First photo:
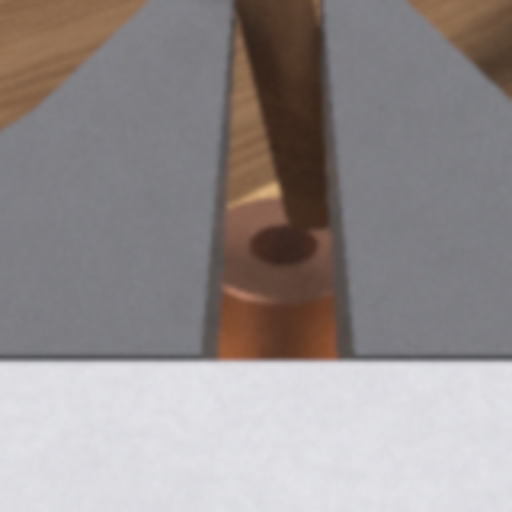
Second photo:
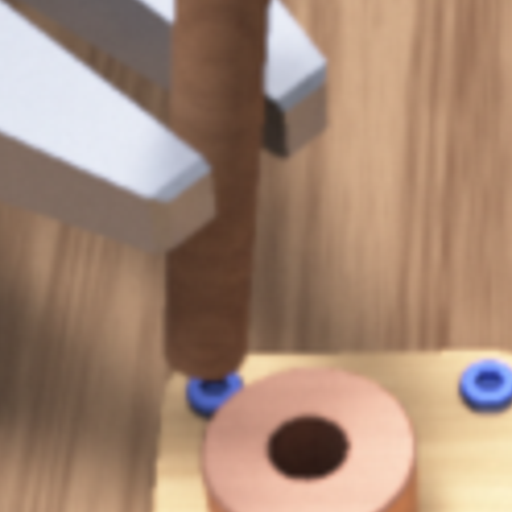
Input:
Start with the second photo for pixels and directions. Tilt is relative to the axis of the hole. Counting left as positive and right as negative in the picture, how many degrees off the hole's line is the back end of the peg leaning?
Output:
-9°
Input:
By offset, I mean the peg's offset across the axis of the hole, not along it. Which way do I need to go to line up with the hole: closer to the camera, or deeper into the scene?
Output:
Closer to the camera.
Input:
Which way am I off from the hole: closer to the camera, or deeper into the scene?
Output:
Deeper into the scene.
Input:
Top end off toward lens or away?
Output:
away
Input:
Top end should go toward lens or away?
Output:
toward
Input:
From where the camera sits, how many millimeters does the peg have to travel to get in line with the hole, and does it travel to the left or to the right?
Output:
8.2 mm, to the right
